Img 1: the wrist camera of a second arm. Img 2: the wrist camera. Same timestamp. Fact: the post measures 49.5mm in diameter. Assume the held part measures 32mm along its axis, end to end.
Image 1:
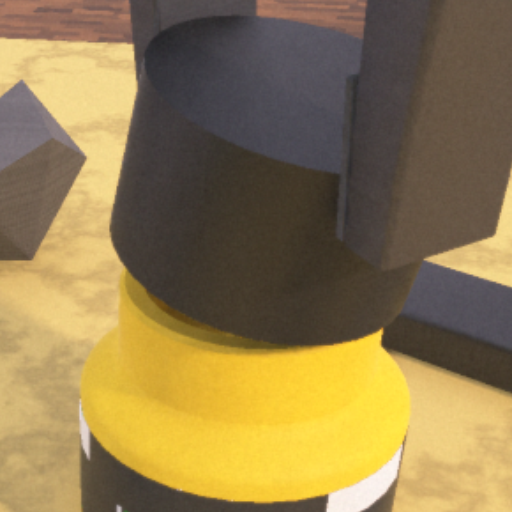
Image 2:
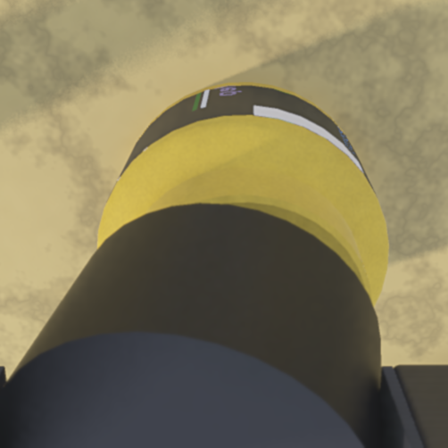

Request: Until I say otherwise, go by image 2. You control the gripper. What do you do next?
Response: Tilt the held part's tail end 10 degrees to the right and 7 degrees toward the viewer, pivoting on its leading end. Shift the held part 3.2 mm to the right and 1.1 mm away from the viewer. Then push it straight on.

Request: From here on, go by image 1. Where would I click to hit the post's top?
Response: (251, 280)

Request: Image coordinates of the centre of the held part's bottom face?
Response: (257, 250)

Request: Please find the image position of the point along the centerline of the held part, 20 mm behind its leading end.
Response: (288, 152)

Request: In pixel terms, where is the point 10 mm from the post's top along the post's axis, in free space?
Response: (255, 232)

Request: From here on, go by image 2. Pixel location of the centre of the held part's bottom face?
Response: (224, 336)

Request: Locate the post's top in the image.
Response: (242, 317)

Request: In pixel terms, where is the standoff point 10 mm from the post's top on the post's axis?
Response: (242, 349)

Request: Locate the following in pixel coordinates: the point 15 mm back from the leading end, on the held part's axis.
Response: (205, 398)

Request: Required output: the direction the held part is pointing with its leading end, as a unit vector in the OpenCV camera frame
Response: [0.17, -0.48, 0.86]

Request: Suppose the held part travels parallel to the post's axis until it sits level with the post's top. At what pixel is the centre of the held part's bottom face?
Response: (225, 312)

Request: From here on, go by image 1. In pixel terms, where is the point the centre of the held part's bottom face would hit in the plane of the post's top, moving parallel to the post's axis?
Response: (254, 289)
